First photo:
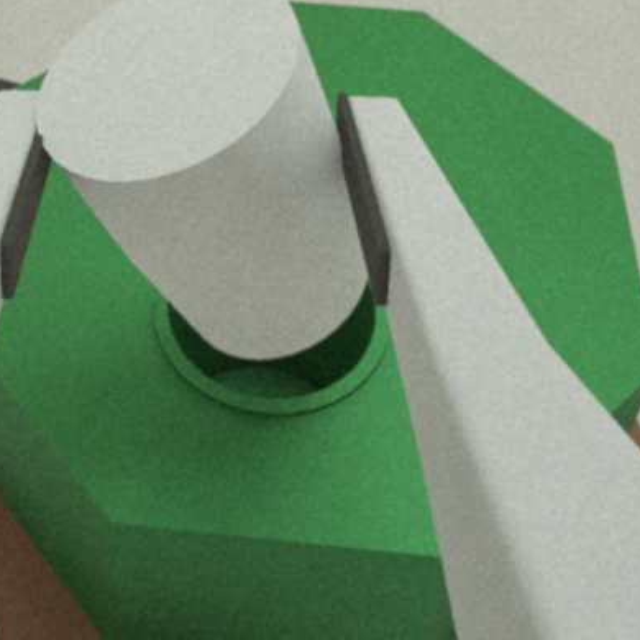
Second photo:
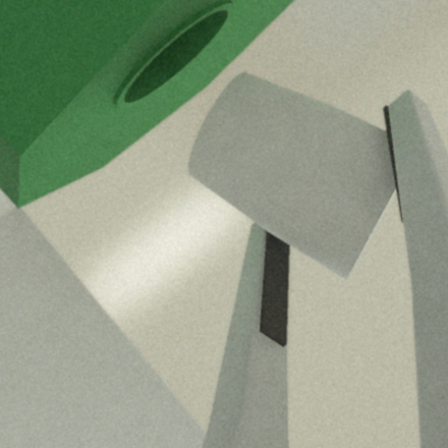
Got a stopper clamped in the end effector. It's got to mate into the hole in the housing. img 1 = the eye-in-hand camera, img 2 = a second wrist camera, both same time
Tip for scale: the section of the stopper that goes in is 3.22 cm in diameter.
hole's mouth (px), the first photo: x=271, y=306
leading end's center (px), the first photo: x=276, y=274
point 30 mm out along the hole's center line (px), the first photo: x=282, y=179
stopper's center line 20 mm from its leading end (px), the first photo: x=228, y=186
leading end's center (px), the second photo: x=219, y=124
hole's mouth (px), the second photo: x=177, y=57
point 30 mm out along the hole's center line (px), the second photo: x=260, y=150
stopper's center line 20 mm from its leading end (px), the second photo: x=295, y=165
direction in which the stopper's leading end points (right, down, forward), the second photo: [-0.87, -0.48, 0.11]
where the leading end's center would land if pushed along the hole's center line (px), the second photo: x=162, y=61
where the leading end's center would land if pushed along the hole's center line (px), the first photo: x=269, y=352
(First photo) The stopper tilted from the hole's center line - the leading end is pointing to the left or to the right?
right
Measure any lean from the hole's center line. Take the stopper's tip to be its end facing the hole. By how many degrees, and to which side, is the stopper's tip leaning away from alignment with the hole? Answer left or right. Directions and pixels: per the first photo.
21 degrees, right
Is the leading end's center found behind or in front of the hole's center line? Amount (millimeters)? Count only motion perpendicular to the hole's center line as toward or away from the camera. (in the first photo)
9 mm in front
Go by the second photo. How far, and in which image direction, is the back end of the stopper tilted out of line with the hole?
19° to the right
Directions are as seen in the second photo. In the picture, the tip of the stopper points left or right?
left
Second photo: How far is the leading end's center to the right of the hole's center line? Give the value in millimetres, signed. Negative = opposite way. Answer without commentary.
-3
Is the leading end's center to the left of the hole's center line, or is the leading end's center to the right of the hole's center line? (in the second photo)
left
